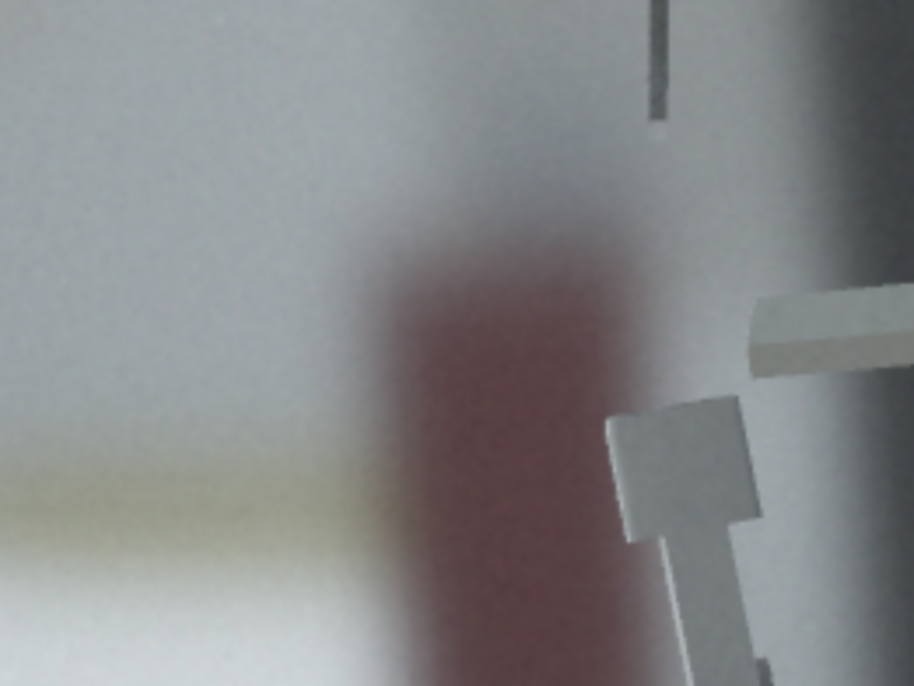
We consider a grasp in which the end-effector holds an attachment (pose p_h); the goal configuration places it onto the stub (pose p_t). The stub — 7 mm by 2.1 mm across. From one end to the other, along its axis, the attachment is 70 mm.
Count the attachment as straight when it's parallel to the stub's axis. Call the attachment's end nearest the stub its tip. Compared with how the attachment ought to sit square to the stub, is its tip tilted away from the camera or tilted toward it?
Toward it

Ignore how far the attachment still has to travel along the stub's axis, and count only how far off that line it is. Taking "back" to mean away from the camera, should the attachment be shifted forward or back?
back

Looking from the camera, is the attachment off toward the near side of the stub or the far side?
Near side

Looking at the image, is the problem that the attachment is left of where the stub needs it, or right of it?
It's right of it.

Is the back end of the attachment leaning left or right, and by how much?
Right, 11°

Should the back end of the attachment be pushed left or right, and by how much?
Left, 11°

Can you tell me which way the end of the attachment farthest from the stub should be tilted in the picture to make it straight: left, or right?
Left
